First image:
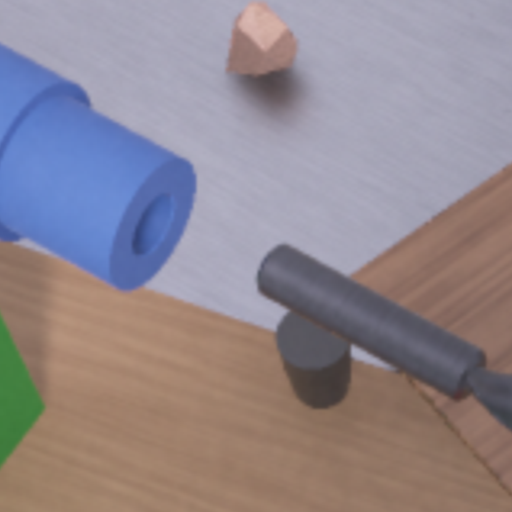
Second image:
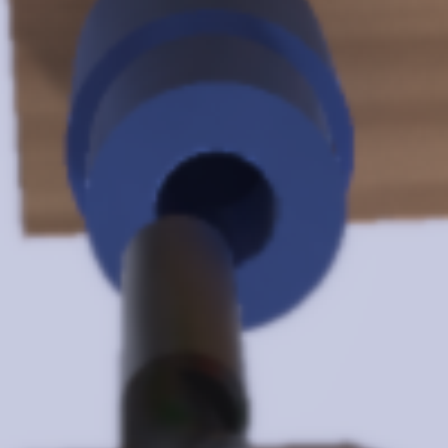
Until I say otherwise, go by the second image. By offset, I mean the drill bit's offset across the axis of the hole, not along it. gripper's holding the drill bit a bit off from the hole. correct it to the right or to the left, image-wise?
to the right

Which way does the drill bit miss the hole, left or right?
left

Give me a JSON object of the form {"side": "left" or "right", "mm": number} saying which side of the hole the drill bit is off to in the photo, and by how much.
{"side": "left", "mm": 3}
